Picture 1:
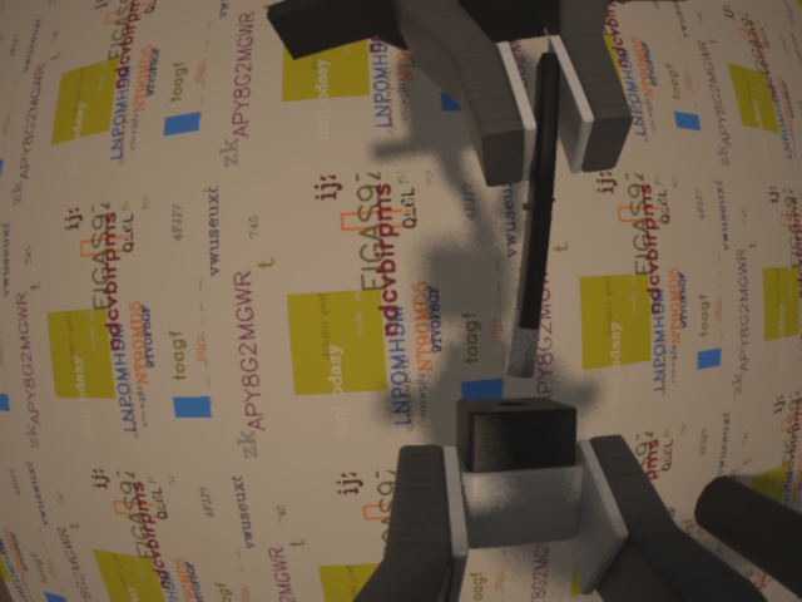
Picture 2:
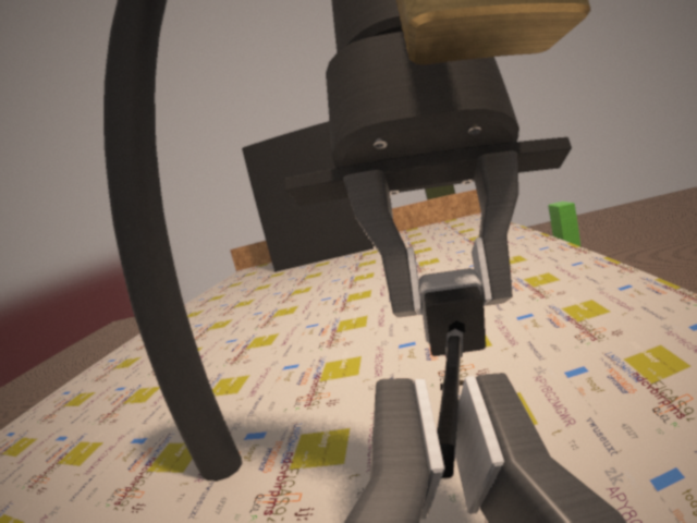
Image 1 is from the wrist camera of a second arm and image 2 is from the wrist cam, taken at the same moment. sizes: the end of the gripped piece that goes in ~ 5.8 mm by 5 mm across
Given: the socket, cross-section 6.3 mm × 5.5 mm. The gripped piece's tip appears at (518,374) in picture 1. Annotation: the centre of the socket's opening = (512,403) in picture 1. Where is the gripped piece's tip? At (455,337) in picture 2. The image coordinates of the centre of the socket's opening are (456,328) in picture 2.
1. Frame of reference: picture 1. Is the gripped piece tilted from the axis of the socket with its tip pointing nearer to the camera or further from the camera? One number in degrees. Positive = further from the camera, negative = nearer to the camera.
8
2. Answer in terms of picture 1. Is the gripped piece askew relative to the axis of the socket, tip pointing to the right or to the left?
Left
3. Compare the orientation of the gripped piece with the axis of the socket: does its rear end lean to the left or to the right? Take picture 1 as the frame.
Right
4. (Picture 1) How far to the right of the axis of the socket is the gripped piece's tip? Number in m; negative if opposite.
0.001
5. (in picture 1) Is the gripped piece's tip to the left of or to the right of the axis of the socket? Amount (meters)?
0.001 m right
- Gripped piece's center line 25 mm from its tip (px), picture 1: (535,241)
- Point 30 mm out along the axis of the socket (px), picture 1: (509,245)
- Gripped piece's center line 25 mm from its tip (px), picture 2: (452,372)
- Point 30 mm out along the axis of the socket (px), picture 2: (468,383)
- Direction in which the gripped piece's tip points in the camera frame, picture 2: [0.27, -0.18, 0.95]
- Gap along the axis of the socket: 0.005 m
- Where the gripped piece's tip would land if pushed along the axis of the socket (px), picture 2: (453,329)
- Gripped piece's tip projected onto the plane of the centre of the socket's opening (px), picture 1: (518,403)
